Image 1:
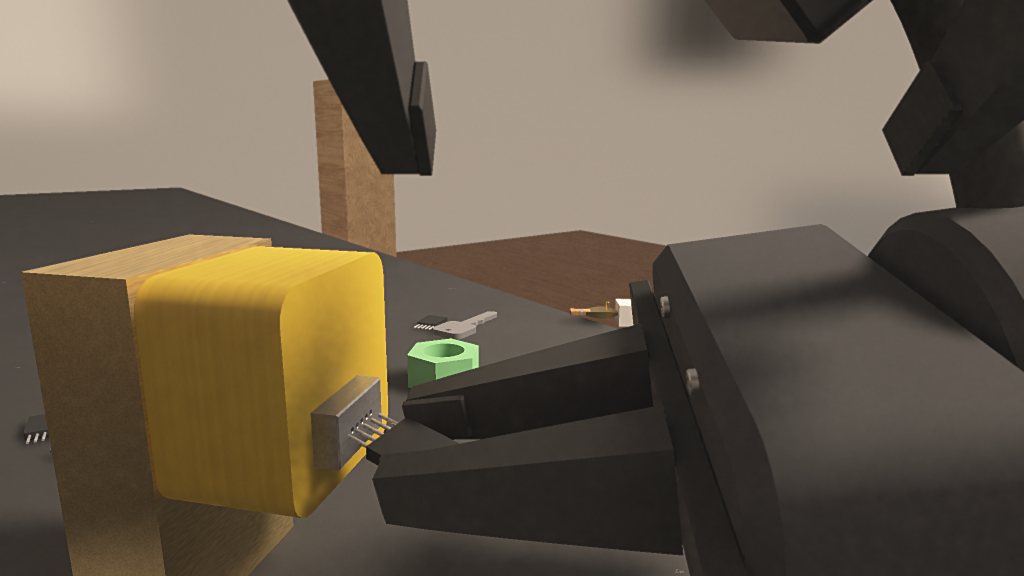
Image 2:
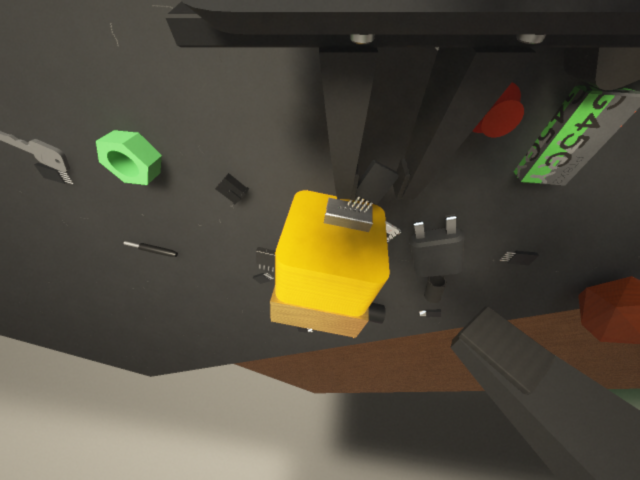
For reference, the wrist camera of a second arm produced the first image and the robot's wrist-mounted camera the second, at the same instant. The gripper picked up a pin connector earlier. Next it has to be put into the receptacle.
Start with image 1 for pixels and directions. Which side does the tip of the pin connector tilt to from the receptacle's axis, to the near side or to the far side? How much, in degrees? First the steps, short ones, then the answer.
If it were straight, the pin connector would be seen about 67° from end-on
It's seen about 56° from end-on
Its rear end leans 67 - 56 = 11° to the near side, so its tip points to the far side
Final answer: Far side, 11 degrees
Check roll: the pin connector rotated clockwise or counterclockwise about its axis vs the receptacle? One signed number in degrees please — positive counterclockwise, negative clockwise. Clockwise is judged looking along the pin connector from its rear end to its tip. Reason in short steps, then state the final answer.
Across its tip, its midline runs from (347, 437) to (380, 414)
Matched to the receptacle, that would run from (347, 433) to (380, 417)
So it's rolled about 9° counterclockwise
Final answer: 9
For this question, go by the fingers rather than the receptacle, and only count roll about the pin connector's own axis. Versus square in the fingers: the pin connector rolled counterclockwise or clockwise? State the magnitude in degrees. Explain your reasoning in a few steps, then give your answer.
Across its tip, its midline runs from (347, 437) to (380, 414)
Square in the fingers, that would run from (347, 435) to (380, 415)
So it's rolled about 4° counterclockwise
Final answer: Counterclockwise, 4 degrees
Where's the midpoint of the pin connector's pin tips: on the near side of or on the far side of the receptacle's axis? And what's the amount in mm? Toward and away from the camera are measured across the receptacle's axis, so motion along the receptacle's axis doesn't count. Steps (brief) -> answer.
Image 1: tip at (364, 425), receptacle at (361, 421)
Image 2: tip at (356, 208), receptacle at (350, 209)
Let g be the gap along the axis, d the offset away from image 1's camera, and s the offset downward in image 1
s ≈ 0.9 mm
In image 1 it looks 0.7 mm out along the axis: 0.92 g + 0.4 d = 0.7
In image 2 it looks 2.9 mm across the axis (right is positive): -0.95 d + 0.32 s = 2.9
Solving: g = 2.0 mm, d = -2.7 mm
Final answer: Near side, 2.7 mm
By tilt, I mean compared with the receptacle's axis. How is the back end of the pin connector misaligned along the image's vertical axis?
Tilted down
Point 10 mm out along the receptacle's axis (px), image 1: (401, 425)
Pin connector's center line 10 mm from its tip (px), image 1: (396, 442)
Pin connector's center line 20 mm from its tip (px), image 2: (381, 175)
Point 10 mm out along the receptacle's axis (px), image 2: (355, 193)
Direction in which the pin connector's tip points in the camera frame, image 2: [-0.47, 0.67, 0.57]
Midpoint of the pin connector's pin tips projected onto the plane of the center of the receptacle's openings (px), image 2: (355, 211)
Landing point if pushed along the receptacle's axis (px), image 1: (356, 424)
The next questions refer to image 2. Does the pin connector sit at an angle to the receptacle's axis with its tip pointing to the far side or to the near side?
Near side
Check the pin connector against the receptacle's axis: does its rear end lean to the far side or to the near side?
Far side
